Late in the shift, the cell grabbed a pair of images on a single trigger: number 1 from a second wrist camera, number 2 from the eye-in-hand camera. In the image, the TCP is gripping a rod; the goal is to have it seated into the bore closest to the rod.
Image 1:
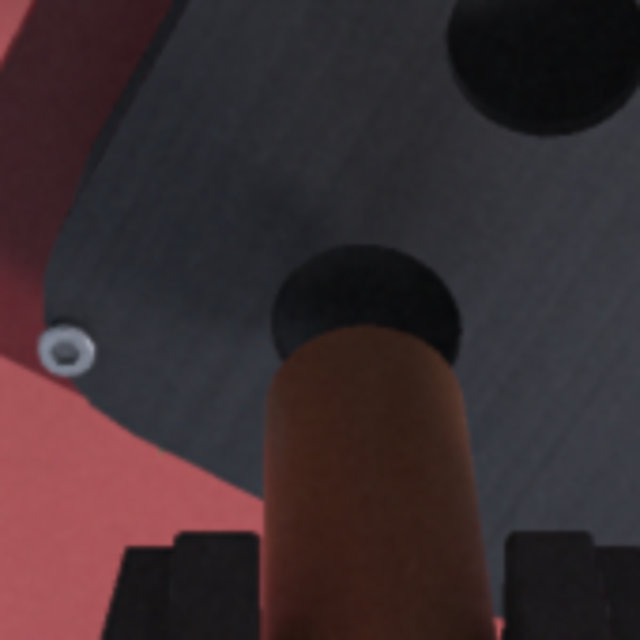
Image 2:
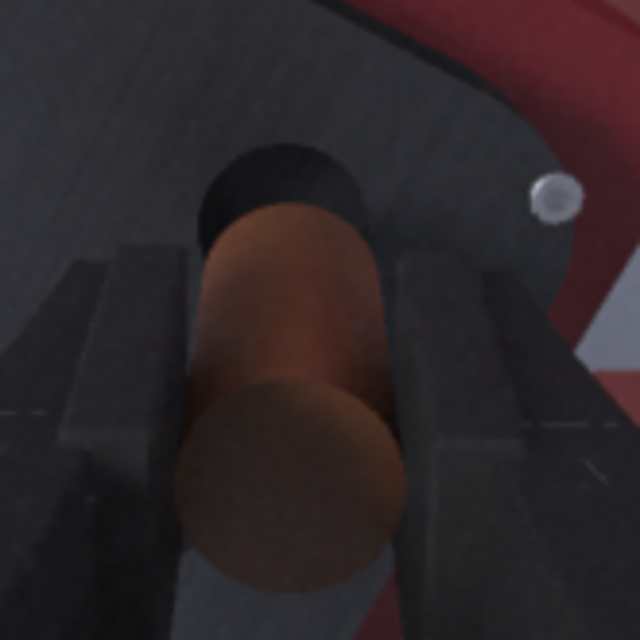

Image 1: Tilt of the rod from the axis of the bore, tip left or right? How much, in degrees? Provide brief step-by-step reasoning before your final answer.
Tip at [364, 412]
20 mm back along its center line: [376, 591]
If it were straight, that would be at [349, 590]
The difference has a component of 27.0 px right
At about 14.52 px/mm, that's 27.0 / 14.52 = 1.9 mm
Its rear end leans asin(1.9 / 20) = 5° that way, so its tip points left
Answer: 5° left
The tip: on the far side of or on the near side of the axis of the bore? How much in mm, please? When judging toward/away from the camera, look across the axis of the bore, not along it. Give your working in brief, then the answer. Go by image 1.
Image 1: tip at [364, 412], bore at [366, 328]
Image 2: tip at [290, 288], bore at [283, 227]
Let g be the gap along the axis, d the offset away from image 1's camera, and s the offset to the right in image 1
s ≈ 0.4 mm
In image 1 it looks 6.3 mm out along the axis: 0.55 g + 0.83 d = 6.3
In image 2 it looks 5.4 mm out along the axis: 0.29 g - 0.89 d - 0.35 s = 5.4
Solving: g = 14.0 mm, d = -1.7 mm
Answer: 1.7 mm to the near side
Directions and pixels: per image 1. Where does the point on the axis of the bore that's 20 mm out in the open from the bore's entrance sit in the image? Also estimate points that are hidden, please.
[352, 479]
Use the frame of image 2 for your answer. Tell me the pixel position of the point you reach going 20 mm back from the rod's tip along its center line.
[290, 365]
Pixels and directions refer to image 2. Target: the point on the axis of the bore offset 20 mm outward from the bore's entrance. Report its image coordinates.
[303, 291]
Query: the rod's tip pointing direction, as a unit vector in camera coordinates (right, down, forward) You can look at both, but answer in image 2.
[0.03, -0.25, 0.97]
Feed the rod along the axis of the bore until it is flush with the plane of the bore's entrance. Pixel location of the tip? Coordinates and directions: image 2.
[277, 243]
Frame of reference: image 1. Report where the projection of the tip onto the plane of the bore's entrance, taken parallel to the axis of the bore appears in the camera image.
[372, 312]
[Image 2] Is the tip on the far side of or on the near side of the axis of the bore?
far side
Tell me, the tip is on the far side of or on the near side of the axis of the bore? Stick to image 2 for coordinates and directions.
far side
